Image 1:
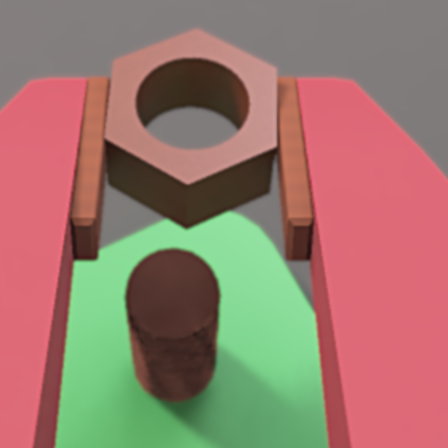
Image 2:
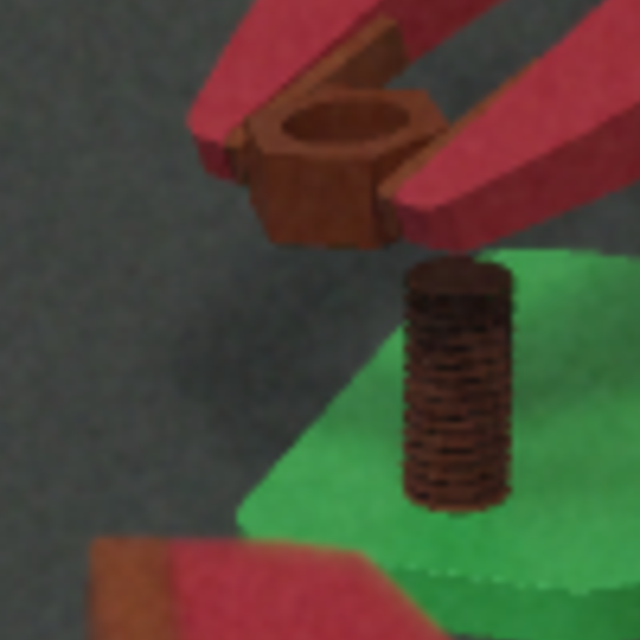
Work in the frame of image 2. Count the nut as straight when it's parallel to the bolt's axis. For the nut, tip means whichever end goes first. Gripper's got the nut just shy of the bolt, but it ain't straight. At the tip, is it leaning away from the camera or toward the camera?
Away

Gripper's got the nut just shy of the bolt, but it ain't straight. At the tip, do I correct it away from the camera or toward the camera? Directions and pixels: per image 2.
Toward

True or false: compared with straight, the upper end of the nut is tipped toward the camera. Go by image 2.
True

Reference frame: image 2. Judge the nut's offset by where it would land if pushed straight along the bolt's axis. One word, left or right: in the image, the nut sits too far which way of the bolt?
left

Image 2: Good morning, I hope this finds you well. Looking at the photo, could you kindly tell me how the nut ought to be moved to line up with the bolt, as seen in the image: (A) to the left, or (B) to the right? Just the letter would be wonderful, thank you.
B

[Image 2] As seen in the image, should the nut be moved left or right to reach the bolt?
Right

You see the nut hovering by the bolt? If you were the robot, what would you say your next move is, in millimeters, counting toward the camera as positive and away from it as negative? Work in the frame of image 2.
-7 mm

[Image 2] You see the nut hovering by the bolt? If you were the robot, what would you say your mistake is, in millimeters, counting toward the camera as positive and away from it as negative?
+7 mm

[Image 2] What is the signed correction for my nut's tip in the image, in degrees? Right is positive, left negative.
-4°

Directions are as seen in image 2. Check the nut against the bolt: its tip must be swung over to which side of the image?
Left
